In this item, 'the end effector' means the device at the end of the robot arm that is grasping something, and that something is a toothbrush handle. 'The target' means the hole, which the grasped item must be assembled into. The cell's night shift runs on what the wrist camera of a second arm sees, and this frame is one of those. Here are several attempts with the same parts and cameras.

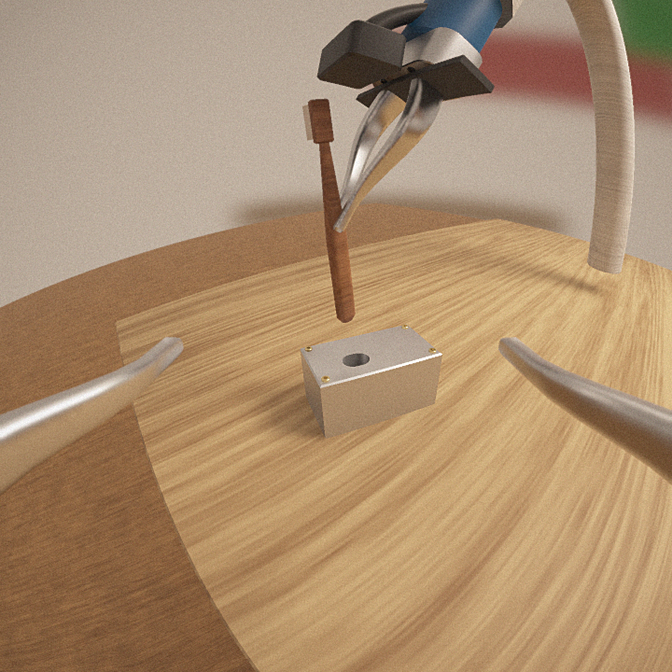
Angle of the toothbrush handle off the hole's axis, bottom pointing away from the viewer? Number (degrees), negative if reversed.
4
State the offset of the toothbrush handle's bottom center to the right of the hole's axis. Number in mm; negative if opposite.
-6
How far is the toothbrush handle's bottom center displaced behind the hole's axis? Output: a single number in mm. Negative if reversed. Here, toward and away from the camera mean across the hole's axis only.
7

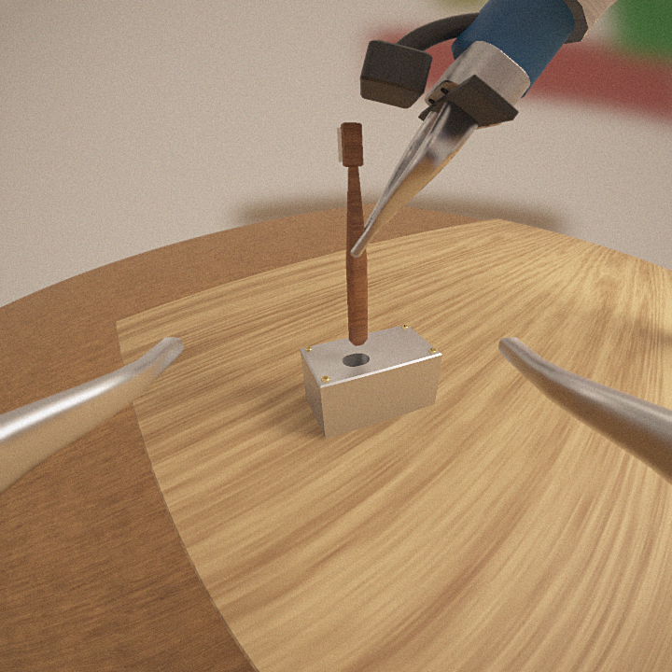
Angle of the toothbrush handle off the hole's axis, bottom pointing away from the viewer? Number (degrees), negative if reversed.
0
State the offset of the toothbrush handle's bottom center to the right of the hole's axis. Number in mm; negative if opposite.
2
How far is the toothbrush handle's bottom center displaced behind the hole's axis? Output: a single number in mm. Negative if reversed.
1

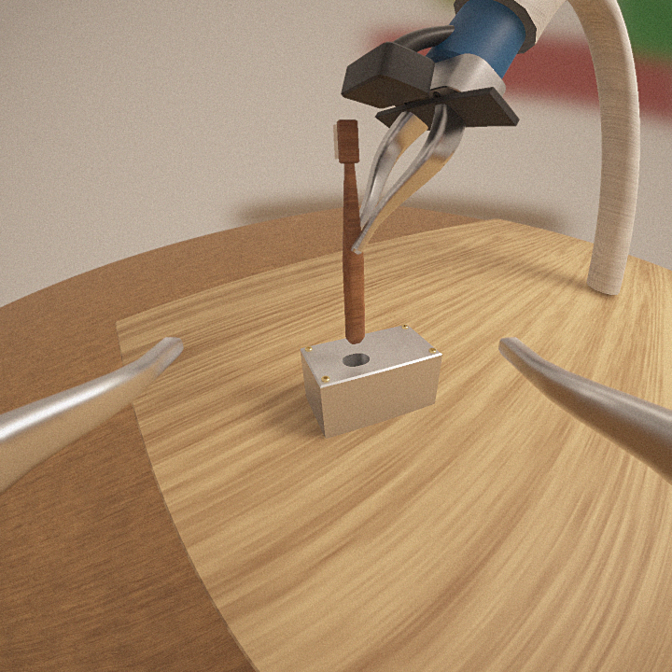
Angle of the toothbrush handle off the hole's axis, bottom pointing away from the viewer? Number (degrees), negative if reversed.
0
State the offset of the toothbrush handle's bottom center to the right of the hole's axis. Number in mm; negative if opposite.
0
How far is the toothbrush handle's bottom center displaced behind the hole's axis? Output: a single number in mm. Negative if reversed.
0

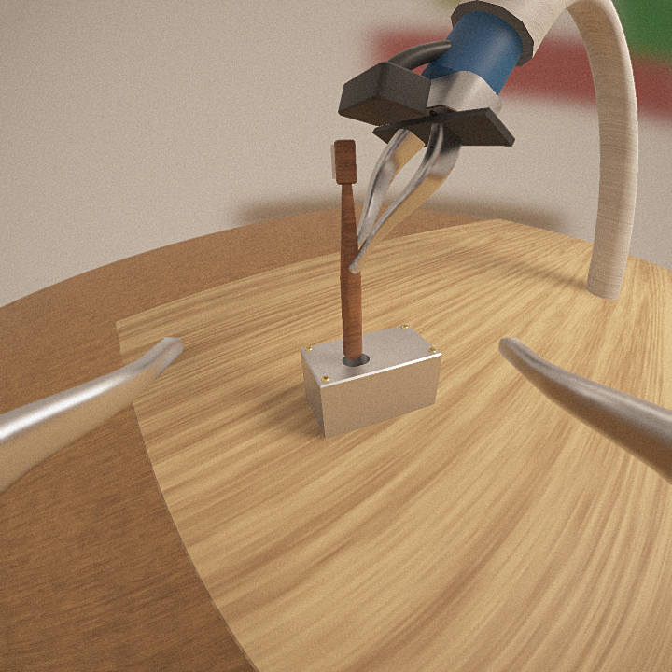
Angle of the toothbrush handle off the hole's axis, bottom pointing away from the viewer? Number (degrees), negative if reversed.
0
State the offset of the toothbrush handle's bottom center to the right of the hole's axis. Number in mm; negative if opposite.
-2
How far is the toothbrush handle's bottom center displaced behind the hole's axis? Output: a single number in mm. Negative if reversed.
-1
